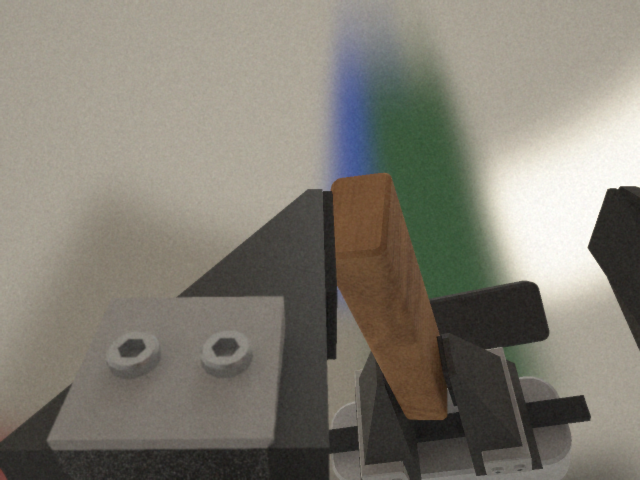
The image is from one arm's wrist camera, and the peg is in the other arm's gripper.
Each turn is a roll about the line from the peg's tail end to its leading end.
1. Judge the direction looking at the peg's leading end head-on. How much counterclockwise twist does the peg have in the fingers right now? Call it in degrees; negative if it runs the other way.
-9
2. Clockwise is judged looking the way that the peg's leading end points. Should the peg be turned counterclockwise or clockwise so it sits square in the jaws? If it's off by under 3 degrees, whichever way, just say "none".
clockwise
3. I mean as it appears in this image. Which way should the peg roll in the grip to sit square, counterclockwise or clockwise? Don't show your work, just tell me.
counterclockwise
